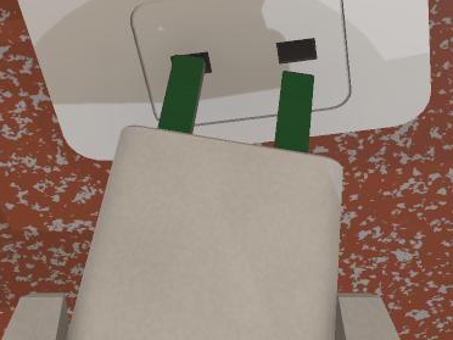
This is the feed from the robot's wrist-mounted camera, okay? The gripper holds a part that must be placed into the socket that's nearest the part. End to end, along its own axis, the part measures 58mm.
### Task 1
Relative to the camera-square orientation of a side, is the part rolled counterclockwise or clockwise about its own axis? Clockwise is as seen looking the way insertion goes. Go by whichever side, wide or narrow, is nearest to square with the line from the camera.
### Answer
counterclockwise
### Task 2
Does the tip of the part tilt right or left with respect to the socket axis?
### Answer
right
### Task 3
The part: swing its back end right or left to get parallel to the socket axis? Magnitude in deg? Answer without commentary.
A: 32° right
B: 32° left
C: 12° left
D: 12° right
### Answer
D
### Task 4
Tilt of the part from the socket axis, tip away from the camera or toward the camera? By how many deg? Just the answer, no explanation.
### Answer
20° toward
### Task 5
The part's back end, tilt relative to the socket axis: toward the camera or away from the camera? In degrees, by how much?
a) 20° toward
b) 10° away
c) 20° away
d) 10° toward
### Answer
c
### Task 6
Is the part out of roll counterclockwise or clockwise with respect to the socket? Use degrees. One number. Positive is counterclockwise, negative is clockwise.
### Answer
-9
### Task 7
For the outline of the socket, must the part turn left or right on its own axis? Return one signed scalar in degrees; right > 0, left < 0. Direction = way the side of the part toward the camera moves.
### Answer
-9
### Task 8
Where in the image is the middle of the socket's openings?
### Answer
[243, 57]
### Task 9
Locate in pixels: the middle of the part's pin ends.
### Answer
[243, 68]
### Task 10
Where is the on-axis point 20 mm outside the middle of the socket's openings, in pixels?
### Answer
[249, 131]
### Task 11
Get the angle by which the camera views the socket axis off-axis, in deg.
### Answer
41
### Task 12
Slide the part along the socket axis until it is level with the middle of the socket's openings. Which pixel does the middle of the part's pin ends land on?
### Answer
[242, 57]
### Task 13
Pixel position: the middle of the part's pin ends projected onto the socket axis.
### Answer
[244, 68]
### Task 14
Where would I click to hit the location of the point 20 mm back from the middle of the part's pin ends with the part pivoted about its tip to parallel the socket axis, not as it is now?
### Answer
[249, 144]
